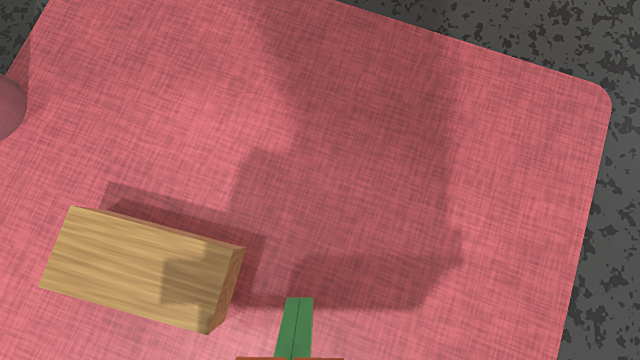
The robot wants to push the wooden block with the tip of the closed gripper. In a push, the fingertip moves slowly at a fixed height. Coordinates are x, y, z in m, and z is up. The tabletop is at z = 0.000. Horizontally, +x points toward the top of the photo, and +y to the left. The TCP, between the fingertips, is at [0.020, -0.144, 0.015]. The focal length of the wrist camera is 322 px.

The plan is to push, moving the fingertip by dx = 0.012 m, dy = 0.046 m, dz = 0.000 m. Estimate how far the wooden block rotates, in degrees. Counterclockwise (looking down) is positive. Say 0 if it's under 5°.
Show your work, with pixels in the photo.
The push goes from [300, 308] to [199, 279].
In the photo, it goes mostly left.
The center of mass is at [150, 265].
The push's line passes through the center of mass.
Pushing left, through the center of mass, slides it with almost no turn.
Answer: 0
